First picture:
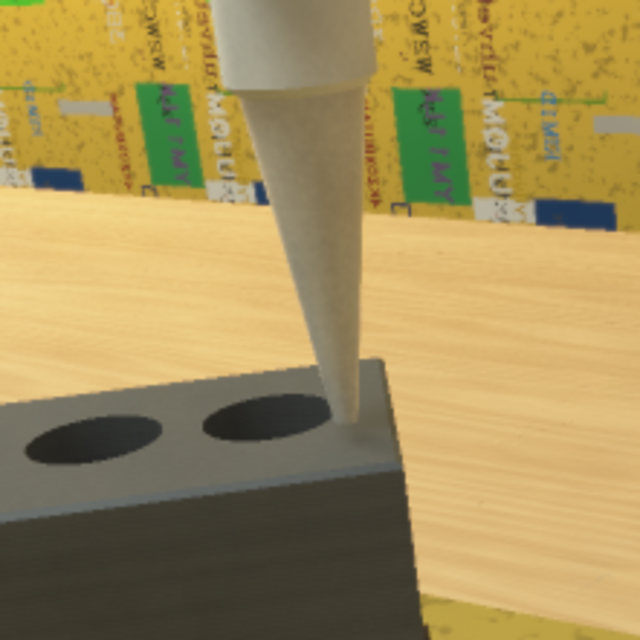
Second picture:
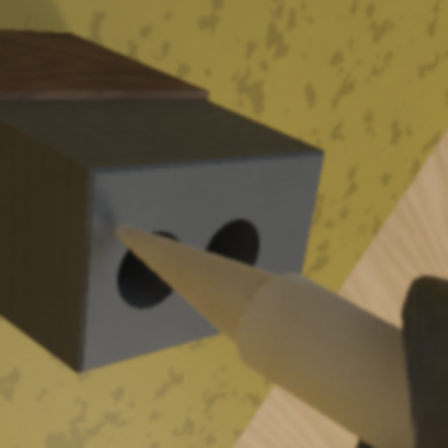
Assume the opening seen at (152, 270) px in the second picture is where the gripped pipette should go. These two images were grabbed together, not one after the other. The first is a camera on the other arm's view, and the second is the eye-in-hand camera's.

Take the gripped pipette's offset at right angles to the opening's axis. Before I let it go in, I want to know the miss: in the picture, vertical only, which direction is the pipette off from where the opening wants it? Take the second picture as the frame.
Up

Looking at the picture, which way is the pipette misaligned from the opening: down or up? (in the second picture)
Up

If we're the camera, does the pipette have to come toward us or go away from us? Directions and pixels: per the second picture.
away from us

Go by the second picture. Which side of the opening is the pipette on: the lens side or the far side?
the lens side
